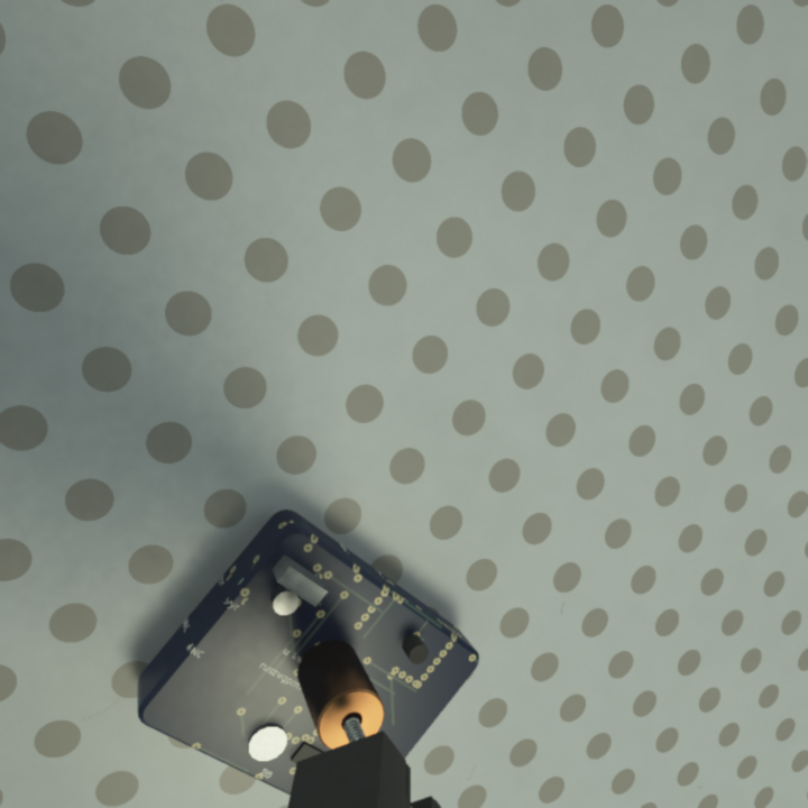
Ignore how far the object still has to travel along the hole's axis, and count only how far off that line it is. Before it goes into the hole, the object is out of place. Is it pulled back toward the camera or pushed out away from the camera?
Pulled back
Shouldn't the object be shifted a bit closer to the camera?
No
